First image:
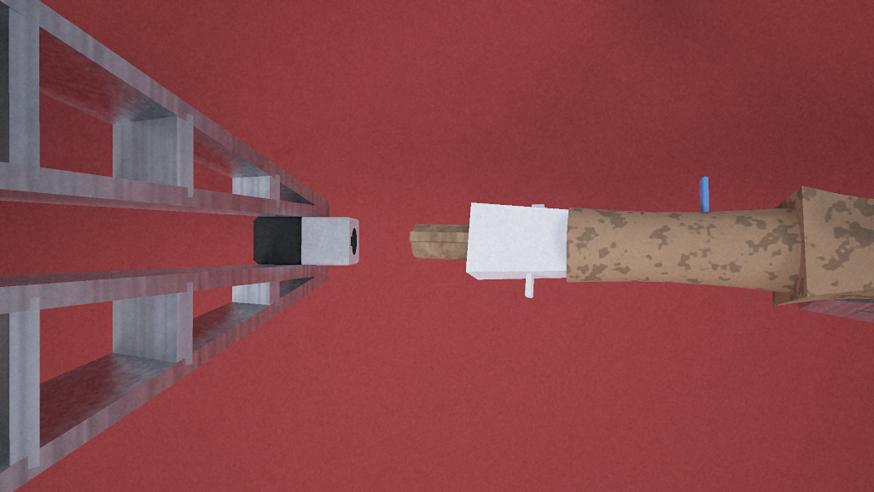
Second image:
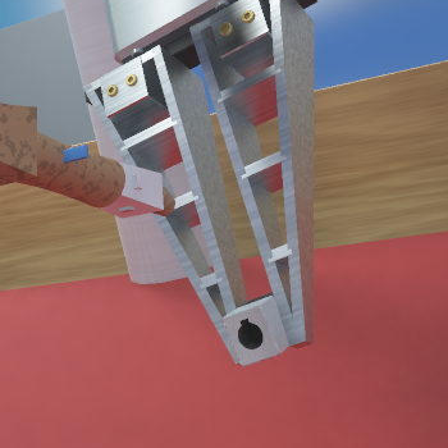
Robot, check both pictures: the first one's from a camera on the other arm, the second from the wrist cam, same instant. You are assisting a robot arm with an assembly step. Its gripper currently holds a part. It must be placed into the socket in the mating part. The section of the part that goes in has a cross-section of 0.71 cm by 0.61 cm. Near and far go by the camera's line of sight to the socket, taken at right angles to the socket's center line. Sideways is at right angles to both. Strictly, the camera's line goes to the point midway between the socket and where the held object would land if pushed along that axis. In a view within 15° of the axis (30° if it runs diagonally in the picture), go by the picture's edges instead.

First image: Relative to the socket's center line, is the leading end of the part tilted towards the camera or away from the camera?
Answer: away
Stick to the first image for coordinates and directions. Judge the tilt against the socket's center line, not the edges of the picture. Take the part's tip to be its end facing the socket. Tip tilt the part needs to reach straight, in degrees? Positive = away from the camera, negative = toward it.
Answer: -17°
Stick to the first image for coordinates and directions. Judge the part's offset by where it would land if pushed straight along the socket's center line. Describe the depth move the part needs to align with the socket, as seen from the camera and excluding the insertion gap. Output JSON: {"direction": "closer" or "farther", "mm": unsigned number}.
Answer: {"direction": "farther", "mm": 38.6}
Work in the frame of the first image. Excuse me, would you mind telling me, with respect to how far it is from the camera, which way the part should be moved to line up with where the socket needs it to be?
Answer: Farther from the camera
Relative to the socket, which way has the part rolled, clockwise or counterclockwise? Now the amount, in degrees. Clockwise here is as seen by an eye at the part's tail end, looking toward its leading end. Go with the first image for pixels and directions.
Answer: 12° clockwise
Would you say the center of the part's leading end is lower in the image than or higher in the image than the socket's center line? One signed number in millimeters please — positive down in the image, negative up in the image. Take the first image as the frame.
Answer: -0.2
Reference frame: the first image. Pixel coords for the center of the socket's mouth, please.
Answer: (354, 241)
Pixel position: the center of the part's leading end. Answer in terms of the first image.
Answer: (416, 241)
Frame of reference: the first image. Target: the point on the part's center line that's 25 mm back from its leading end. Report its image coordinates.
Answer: (560, 244)
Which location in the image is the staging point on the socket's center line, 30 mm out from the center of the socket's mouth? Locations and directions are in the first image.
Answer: (471, 242)
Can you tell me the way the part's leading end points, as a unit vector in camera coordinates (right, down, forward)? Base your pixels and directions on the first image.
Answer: [-0.95, -0.03, 0.31]
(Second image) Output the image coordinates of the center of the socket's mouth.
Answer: (250, 336)
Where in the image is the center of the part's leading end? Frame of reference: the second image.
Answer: (165, 204)
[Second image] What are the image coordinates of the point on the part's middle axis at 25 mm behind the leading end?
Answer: (106, 183)
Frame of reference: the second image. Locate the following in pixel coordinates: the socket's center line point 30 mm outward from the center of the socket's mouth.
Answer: (207, 368)
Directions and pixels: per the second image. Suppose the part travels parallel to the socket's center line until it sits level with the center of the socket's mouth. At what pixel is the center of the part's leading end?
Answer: (194, 198)
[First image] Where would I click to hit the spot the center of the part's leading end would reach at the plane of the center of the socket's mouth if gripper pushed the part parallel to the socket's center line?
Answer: (313, 240)
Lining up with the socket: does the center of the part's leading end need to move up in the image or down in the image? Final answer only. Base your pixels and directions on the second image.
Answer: down
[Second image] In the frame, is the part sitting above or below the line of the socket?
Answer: Above
